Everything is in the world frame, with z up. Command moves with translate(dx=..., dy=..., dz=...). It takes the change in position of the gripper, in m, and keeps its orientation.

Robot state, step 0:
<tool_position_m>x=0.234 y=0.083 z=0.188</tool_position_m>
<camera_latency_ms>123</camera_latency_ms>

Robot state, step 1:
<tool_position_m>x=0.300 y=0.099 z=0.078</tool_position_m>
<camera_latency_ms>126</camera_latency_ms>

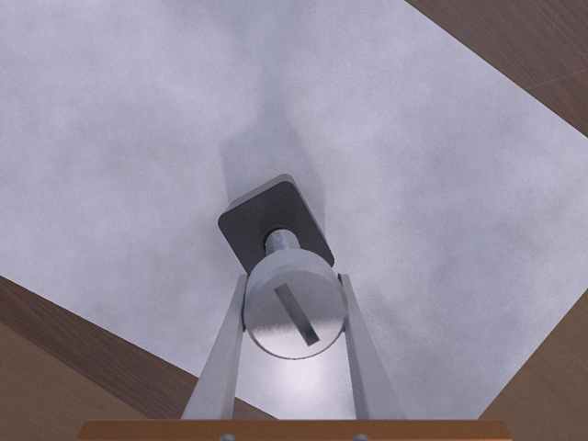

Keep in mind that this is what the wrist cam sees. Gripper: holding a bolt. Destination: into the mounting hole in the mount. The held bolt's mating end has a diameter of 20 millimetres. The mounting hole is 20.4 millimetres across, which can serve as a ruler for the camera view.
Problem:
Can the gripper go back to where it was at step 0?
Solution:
translate(dx=-0.066, dy=-0.016, dz=0.110)
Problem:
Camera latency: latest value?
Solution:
126 ms
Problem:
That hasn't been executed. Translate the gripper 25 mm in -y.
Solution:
translate(dx=0.000, dy=-0.025, dz=0.000)
